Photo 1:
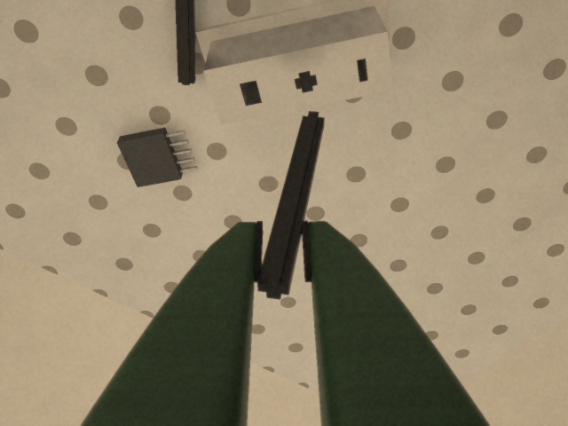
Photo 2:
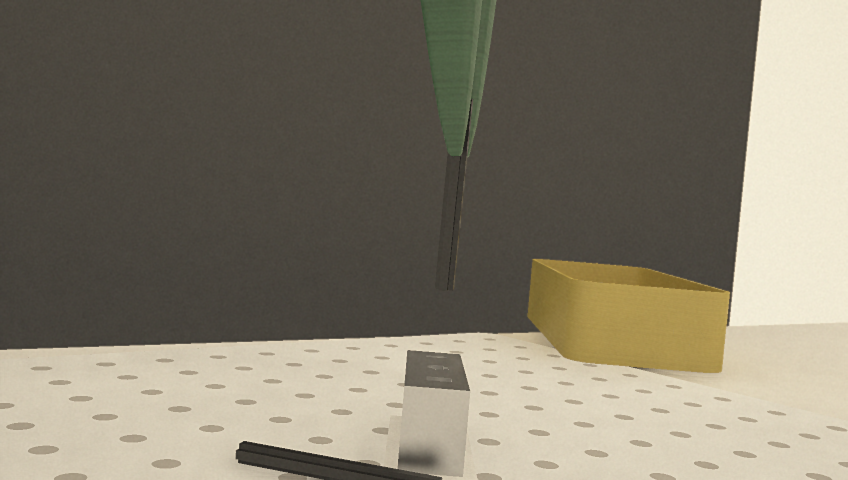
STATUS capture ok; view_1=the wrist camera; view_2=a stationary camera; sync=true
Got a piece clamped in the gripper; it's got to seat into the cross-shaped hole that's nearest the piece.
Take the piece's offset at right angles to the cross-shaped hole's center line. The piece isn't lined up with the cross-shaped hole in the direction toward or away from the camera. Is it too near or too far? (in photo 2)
Too far
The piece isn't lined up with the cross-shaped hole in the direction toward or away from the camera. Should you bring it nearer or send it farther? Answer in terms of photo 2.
Nearer
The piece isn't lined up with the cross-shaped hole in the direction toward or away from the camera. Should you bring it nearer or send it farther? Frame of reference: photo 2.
Nearer
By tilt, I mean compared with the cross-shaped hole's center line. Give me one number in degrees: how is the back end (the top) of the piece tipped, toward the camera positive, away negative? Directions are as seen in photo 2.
+10.9°
